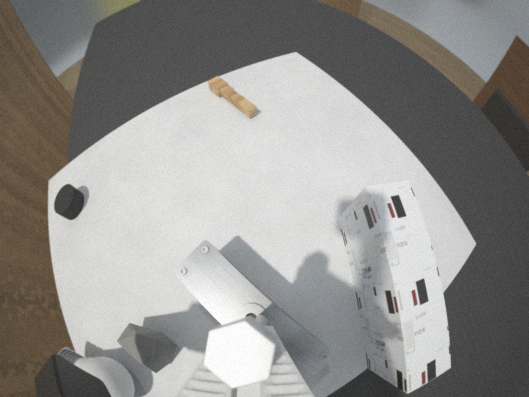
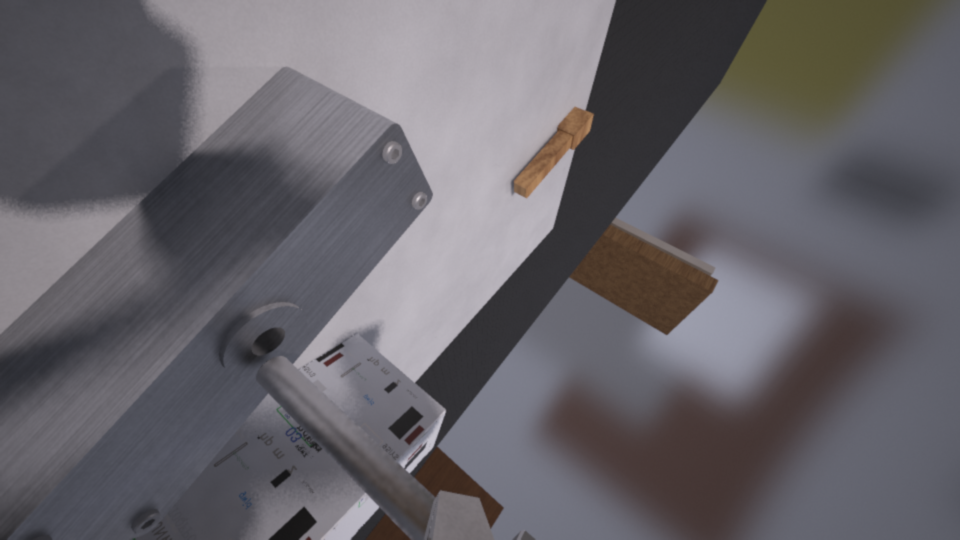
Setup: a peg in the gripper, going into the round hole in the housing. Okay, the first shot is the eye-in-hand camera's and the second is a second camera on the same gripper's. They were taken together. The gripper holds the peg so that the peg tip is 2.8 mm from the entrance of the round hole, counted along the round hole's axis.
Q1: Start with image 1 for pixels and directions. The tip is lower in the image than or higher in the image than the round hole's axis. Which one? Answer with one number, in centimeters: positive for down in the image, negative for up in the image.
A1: 0.09

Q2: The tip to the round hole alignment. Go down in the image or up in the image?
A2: up

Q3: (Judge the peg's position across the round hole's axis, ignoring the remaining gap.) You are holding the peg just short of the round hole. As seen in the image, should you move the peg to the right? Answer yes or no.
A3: No

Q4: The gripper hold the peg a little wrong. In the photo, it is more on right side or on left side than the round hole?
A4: Right side

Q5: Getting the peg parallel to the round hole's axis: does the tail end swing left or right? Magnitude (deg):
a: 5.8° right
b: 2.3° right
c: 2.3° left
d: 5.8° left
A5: b

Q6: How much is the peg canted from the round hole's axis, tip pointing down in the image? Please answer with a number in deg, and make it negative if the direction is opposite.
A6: 0.4
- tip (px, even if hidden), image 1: (261, 321)
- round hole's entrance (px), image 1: (251, 319)
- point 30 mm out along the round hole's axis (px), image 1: (245, 326)
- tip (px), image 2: (270, 368)
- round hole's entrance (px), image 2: (269, 341)
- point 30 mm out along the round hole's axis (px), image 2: (353, 426)
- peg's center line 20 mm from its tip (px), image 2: (325, 421)
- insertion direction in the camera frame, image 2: [-0.78, -0.52, 0.35]
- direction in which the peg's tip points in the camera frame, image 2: [-0.80, -0.48, 0.37]
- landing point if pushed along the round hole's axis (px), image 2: (263, 361)
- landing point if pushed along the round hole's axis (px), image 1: (261, 320)

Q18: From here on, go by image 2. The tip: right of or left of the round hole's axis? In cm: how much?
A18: 0.37 cm left

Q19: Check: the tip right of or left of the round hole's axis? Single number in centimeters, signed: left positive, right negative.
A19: 0.37
